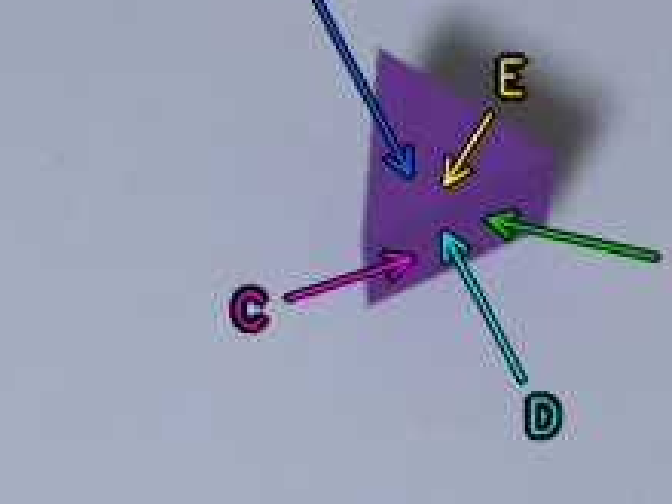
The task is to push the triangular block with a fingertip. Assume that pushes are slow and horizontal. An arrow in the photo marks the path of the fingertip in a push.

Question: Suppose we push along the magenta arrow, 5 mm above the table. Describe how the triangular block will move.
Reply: It slides, and turns counterclockwise by about 45° (seen from above).
